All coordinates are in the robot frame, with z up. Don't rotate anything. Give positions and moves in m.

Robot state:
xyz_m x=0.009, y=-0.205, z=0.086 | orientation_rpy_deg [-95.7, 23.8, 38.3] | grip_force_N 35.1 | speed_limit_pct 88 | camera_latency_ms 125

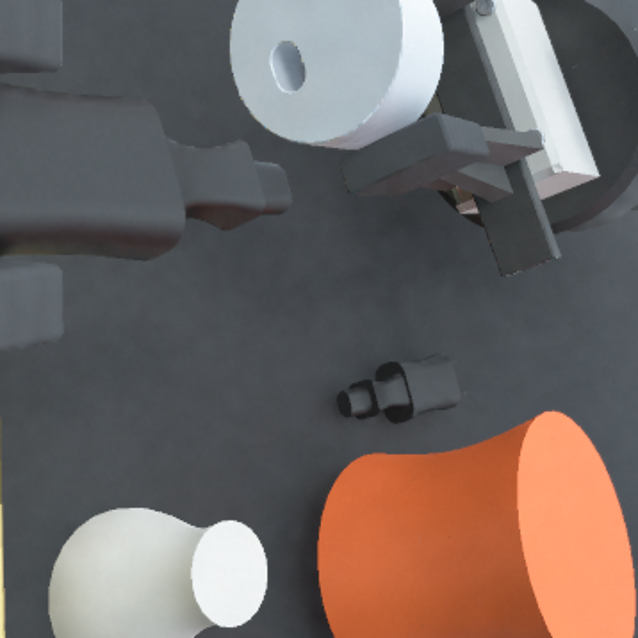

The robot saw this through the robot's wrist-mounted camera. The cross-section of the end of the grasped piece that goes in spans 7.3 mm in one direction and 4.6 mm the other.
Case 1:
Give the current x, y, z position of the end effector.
x=0.009, y=-0.205, z=0.086
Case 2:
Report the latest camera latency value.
125 ms
